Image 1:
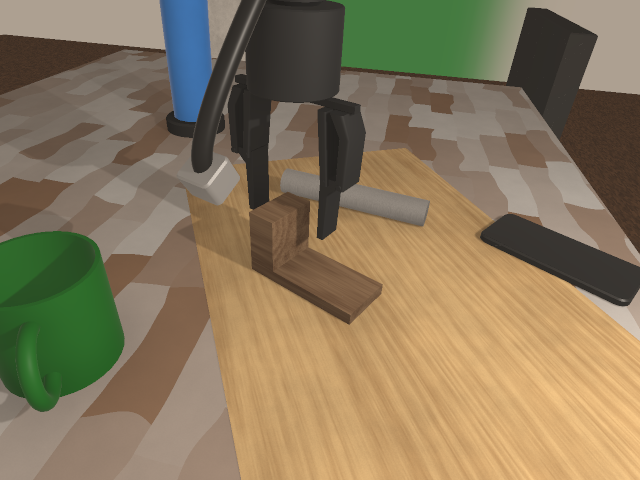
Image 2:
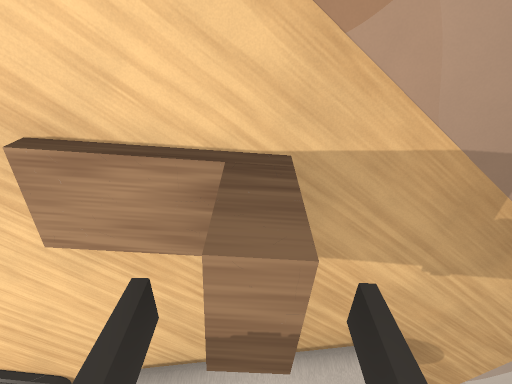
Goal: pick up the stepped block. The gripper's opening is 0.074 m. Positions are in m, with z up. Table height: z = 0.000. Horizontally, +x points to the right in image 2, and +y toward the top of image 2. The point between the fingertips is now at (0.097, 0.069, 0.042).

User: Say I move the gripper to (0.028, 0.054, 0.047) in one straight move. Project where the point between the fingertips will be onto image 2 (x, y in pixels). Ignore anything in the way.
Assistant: (74, 335)

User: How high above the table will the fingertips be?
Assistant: 0.047 m

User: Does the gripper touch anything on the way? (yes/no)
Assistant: yes

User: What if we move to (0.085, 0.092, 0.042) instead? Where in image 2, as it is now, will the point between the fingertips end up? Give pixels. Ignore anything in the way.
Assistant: (217, 253)

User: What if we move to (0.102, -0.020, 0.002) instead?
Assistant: (262, 338)
